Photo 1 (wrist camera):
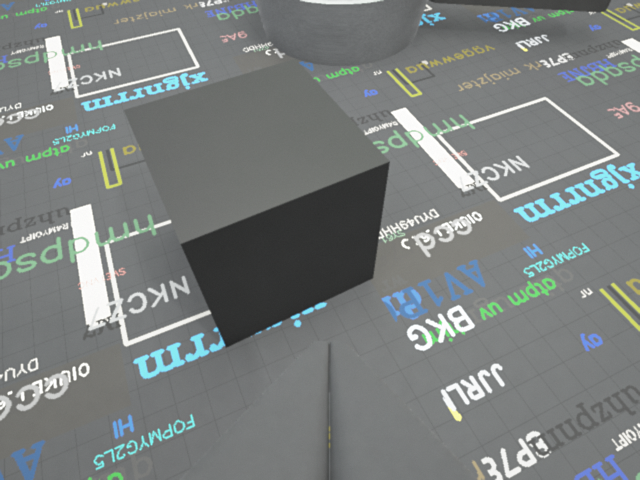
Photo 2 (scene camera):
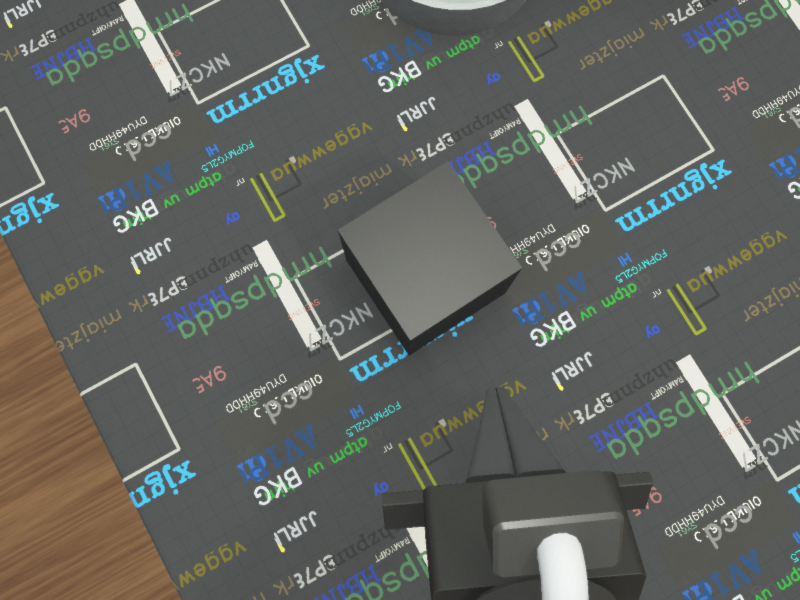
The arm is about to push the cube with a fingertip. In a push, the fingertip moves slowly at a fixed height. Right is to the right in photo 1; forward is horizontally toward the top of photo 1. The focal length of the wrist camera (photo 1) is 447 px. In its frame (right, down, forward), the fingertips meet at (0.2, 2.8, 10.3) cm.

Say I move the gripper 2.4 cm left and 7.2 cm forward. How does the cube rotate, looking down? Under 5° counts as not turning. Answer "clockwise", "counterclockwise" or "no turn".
no turn

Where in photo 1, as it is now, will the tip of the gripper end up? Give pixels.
(253, 151)

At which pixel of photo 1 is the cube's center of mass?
(260, 202)

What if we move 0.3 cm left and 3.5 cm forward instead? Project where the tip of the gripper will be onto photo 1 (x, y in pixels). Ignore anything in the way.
(315, 239)

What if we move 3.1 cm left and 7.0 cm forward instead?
(233, 154)
